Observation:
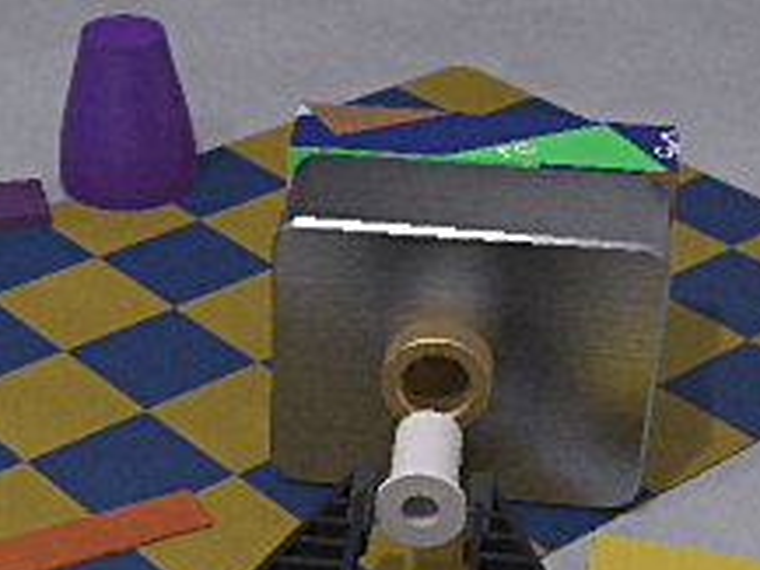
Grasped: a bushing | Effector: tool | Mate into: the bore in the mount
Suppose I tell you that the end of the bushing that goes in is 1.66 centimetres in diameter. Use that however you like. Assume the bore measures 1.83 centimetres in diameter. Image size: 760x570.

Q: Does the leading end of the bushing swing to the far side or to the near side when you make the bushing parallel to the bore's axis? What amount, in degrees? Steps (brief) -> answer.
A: Leading end at (429, 437)
20 mm back along its center line: (423, 486)
If it were straight, that would be at (422, 482)
The difference has a component of 3.6 px to the far side
At about 3.34 px/mm, that's 3.6 / 3.34 = 1.1 mm
Its back end leans asin(1.1 / 20) = 3° that way, so its leading end points to the near side
Answer: 3° to the far side

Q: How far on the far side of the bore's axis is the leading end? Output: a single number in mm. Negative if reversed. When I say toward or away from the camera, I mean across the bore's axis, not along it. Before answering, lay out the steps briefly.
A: Leading end at (429, 437), bore at (435, 387)
Gap along the axis ≈ 14.8 mm
Pushed straight in, it lands at (433, 406)
Its miss has a component of 19.0 px to the far side
Scale that way ≈ 3.28 px/mm
Offset = 19.0 / 3.28 = 5.8 mm
Answer: 5.8

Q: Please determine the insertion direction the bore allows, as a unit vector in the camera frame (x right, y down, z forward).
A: [0.15, -0.60, 0.79]

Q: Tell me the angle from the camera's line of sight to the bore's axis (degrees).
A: 32

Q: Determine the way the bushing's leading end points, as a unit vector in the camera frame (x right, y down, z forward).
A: [0.14, -0.64, 0.75]

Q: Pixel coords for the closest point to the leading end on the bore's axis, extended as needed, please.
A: (430, 418)

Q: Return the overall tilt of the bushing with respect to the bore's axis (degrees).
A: 3
